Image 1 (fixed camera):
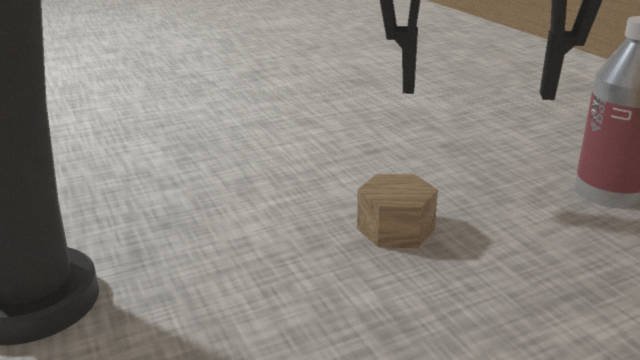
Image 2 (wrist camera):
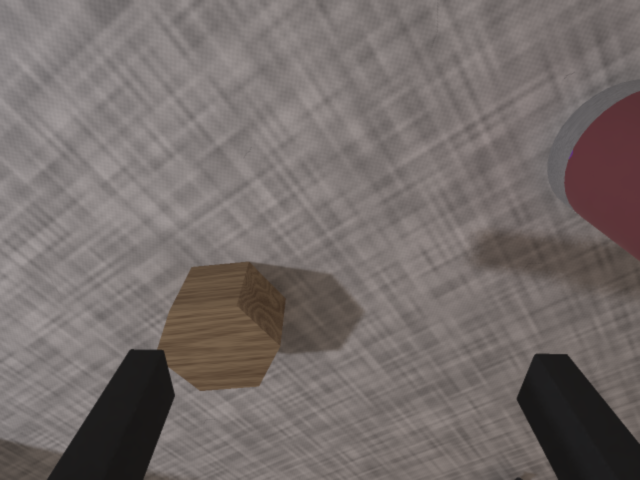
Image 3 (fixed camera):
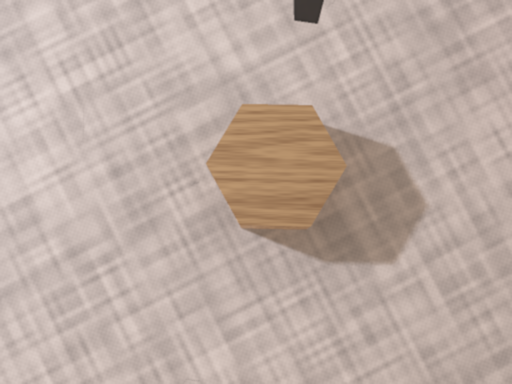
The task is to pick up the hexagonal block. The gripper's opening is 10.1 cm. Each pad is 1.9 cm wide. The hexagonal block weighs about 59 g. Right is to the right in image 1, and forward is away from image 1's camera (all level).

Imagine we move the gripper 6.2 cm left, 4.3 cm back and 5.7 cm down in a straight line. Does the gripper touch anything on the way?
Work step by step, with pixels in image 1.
Path of the gripper's tip: (476, 92) to (403, 180)
Height above the table: 10.1 cm to 4.4 cm
Nothing is in the way.
Answer: No
